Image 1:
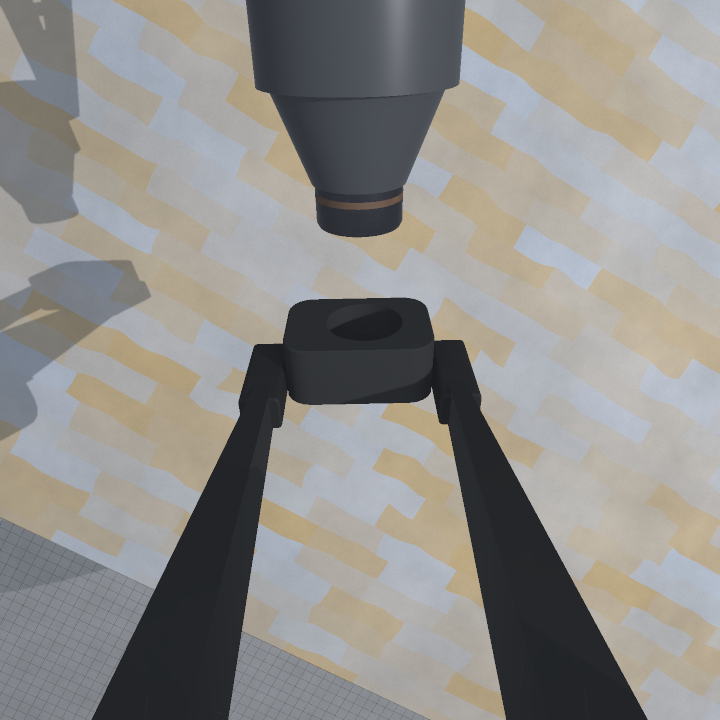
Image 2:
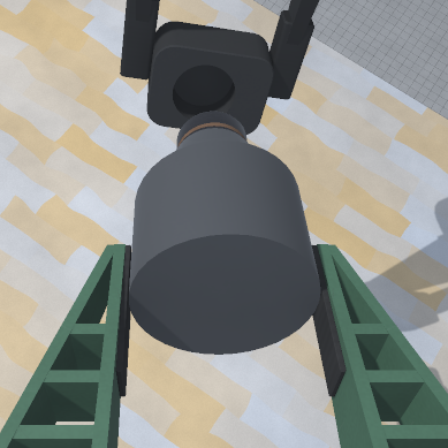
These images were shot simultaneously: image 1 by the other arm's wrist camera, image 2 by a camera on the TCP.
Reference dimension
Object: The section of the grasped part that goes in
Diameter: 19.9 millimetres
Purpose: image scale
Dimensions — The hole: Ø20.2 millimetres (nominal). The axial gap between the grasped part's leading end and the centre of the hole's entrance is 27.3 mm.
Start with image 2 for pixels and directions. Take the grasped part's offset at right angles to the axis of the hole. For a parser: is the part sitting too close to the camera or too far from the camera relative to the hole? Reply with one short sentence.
It is too close to the camera.
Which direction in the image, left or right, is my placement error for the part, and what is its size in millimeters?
Right, 1.3 mm
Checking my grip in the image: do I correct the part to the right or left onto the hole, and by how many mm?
Left, 1.3 mm
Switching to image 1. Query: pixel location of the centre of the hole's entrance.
x=364, y=321
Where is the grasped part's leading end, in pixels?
x=359, y=223
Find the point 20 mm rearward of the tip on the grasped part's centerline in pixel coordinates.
x=358, y=131
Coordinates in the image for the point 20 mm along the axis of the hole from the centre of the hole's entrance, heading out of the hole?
x=363, y=249
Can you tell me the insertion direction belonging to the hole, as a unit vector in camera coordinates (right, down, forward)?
[0.02, 0.84, 0.54]
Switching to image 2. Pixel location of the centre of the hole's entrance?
x=203, y=94
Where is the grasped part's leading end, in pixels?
x=211, y=140
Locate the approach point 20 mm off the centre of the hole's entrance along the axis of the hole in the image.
x=206, y=130
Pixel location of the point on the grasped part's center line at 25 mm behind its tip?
x=215, y=197
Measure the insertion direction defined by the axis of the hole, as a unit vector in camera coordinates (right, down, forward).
[0.00, -0.75, 0.66]
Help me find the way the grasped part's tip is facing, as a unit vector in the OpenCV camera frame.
[0.00, -0.75, 0.66]
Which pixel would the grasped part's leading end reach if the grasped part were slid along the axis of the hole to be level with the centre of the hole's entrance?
x=207, y=89
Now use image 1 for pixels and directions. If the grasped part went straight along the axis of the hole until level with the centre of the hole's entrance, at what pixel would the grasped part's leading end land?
x=361, y=325
